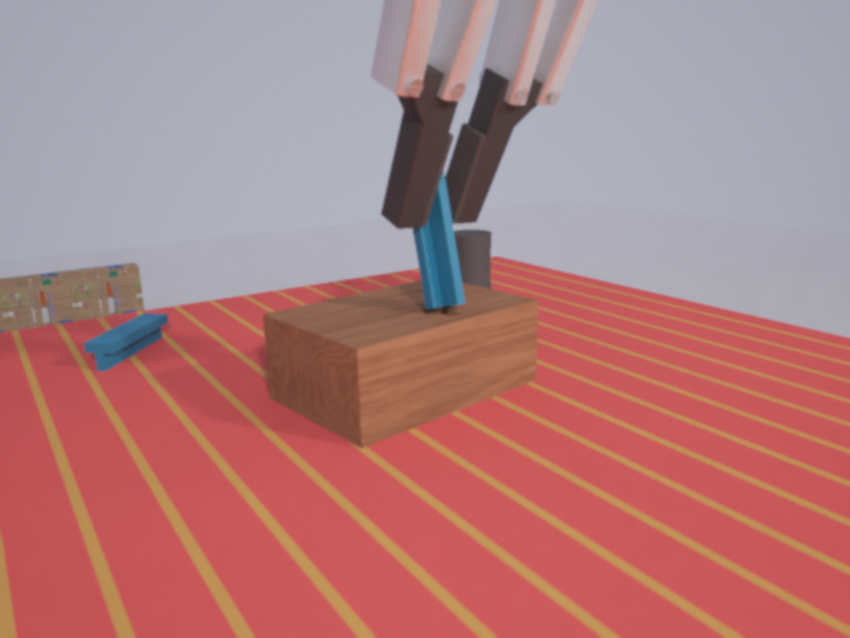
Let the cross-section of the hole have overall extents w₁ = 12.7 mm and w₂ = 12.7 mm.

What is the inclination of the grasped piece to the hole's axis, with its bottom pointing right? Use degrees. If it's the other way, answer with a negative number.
+9

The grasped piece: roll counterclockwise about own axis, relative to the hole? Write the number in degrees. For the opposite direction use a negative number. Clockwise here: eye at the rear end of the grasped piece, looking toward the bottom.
-1

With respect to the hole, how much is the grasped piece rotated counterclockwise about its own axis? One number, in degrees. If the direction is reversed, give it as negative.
-1

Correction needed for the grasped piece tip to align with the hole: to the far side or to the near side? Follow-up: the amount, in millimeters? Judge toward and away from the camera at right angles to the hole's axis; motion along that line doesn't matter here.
Far side, 2.3 mm

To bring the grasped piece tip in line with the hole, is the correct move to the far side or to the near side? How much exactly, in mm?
Far side, 2.3 mm

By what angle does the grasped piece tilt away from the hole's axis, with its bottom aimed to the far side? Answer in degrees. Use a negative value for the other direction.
-10

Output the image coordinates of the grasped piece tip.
(450, 305)

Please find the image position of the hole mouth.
(443, 311)

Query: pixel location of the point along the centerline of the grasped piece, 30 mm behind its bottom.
(434, 211)

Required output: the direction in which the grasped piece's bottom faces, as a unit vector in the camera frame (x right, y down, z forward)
[0.17, 0.98, 0.10]

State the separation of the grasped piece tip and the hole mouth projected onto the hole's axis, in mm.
2.7 mm

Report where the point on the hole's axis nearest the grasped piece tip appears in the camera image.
(442, 303)
